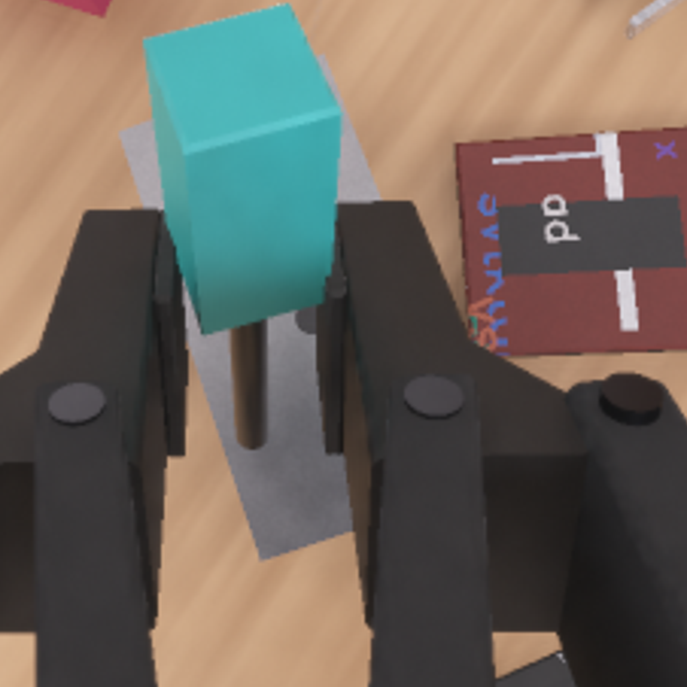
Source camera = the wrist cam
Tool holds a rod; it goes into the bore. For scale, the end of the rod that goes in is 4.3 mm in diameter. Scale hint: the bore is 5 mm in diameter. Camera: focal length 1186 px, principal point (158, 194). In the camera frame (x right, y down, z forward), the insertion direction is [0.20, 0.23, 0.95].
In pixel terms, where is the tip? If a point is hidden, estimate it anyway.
(252, 434)
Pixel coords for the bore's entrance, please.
(312, 316)
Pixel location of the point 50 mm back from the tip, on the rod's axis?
(244, 206)
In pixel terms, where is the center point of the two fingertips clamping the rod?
(249, 286)
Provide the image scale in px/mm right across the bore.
7.0
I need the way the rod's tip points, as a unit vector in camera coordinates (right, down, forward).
[0.08, 0.59, 0.81]
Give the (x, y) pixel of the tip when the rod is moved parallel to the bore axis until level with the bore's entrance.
(268, 439)
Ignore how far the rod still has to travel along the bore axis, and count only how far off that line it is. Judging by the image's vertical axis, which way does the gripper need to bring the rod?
Up
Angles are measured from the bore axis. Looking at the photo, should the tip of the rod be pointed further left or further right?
It should be pointed further right.
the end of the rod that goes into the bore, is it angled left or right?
left
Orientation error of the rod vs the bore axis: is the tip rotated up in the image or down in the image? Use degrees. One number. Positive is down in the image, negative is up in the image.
22
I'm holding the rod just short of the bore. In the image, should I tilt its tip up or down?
Up
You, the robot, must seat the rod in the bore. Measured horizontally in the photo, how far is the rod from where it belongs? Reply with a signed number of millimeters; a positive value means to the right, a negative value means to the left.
-7 mm
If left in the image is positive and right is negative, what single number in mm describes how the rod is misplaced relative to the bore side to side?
+7 mm
